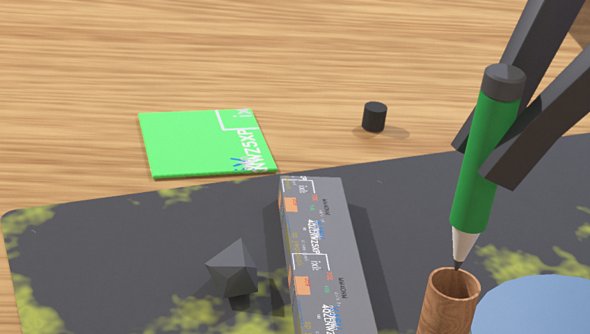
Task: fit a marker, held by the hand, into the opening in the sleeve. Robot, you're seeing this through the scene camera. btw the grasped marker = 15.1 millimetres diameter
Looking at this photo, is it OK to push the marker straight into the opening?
Yes. It's lined up and straight, so push it straight in.
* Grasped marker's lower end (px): [456, 269]
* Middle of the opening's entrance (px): [454, 283]
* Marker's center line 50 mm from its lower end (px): [481, 168]
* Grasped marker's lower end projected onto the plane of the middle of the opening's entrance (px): [452, 282]
